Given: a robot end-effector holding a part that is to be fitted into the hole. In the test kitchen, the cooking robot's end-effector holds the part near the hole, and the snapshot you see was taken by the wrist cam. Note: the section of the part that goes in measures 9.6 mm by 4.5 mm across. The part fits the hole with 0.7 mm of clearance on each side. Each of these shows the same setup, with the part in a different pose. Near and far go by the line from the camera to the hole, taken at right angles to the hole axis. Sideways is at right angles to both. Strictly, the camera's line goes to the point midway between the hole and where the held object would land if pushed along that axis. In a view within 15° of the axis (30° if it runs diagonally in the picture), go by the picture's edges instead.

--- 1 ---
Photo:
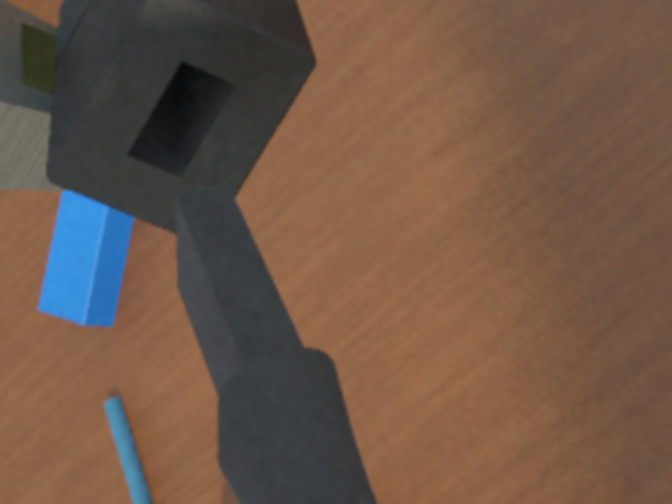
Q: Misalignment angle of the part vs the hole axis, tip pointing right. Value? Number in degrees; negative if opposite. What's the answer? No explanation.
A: -11

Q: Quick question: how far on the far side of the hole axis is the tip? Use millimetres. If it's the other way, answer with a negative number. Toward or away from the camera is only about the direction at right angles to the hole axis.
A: 1.4
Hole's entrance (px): [181, 120]

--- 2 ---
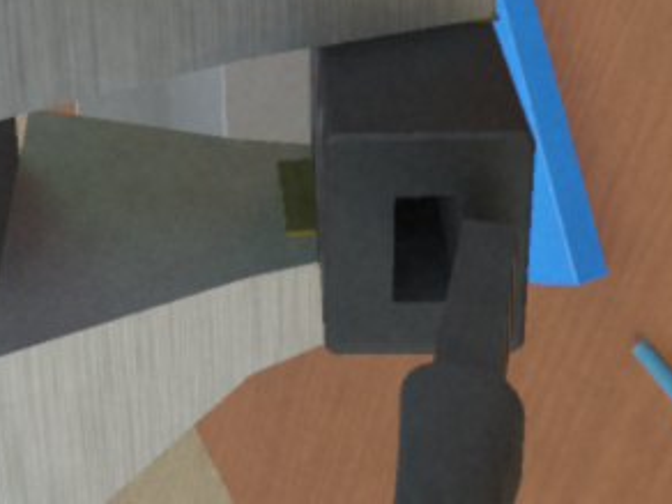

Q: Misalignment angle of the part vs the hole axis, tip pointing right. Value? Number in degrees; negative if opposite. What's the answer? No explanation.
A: 15

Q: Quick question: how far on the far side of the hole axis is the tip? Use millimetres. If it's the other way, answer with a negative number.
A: 1.2
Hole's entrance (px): [427, 250]

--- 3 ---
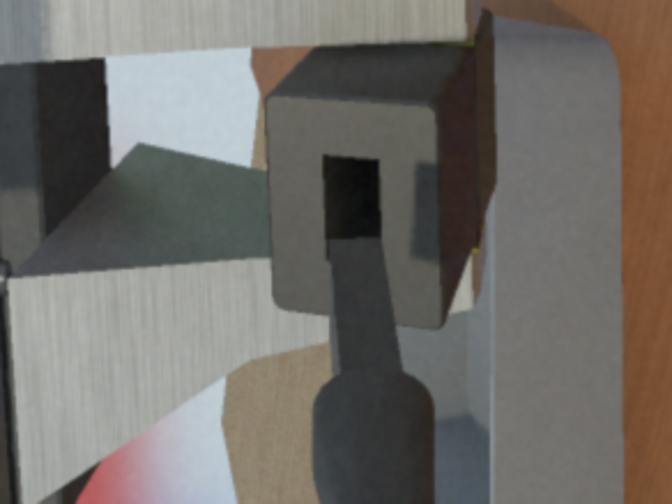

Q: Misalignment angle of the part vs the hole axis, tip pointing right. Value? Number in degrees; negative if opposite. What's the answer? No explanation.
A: -19

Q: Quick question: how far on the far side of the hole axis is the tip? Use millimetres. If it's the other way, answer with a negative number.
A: -2.0
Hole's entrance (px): [352, 210]

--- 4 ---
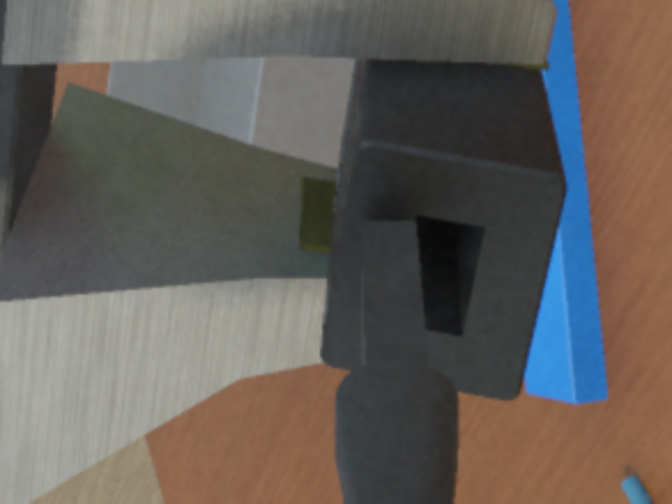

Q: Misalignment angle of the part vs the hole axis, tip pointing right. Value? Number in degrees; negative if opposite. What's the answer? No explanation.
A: -3

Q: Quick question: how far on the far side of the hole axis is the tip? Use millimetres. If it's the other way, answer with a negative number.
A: -0.8
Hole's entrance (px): [439, 276]

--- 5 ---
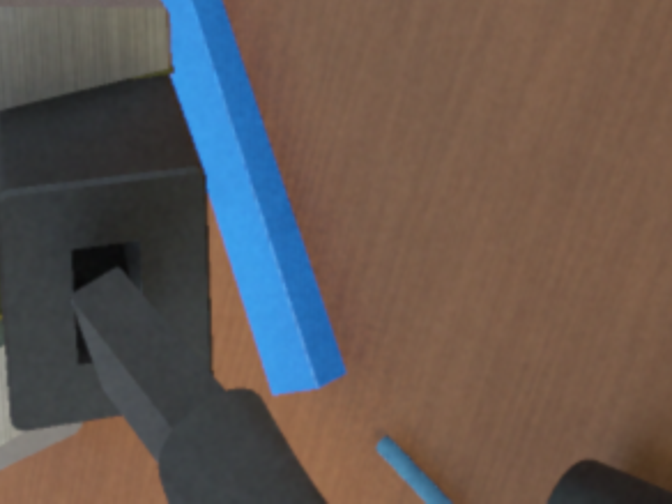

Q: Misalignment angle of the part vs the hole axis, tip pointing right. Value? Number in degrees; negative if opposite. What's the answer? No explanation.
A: -19

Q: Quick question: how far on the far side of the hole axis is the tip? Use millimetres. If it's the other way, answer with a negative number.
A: -0.5
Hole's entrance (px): [108, 303]

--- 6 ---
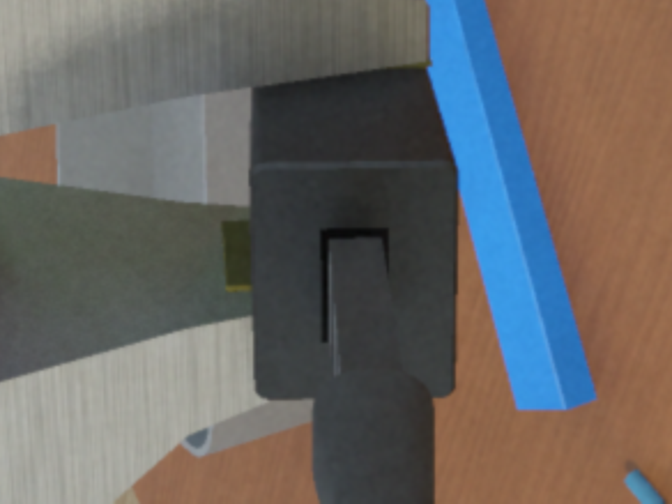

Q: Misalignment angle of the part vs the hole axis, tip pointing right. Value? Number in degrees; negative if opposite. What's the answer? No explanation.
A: 0

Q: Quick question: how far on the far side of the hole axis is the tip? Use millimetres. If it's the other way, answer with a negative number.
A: 0.0
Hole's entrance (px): [354, 285]

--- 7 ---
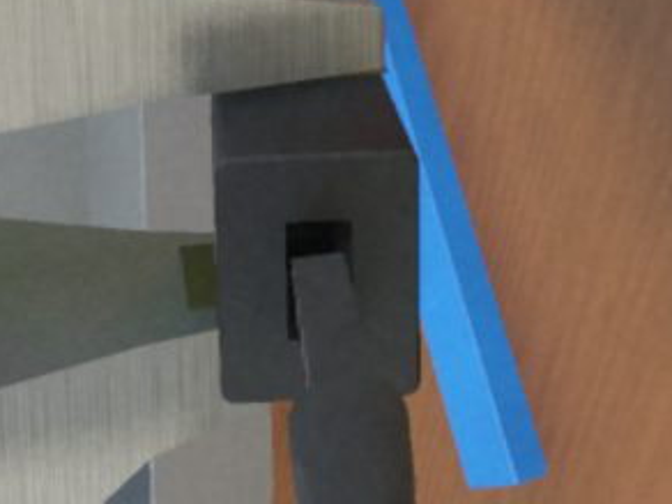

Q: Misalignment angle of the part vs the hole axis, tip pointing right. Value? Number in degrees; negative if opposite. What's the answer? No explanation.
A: 0

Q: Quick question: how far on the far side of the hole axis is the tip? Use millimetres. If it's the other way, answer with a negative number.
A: 1.5
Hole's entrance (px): [319, 280]

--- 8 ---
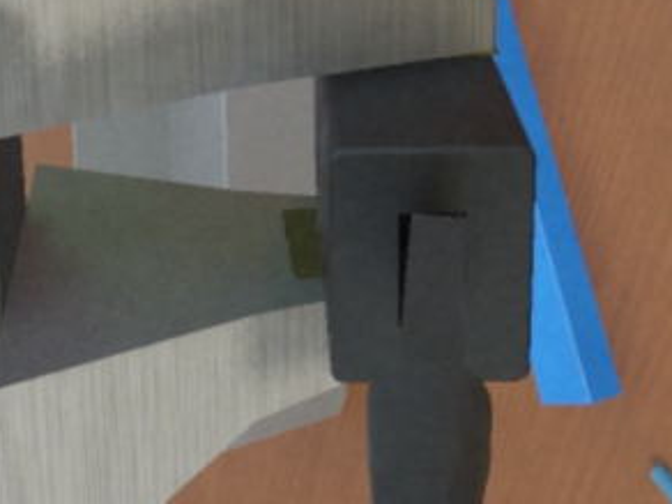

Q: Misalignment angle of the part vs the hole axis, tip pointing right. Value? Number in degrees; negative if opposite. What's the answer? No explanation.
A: 10

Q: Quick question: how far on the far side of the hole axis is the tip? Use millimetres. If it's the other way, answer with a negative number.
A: -2.0
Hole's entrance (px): [431, 270]
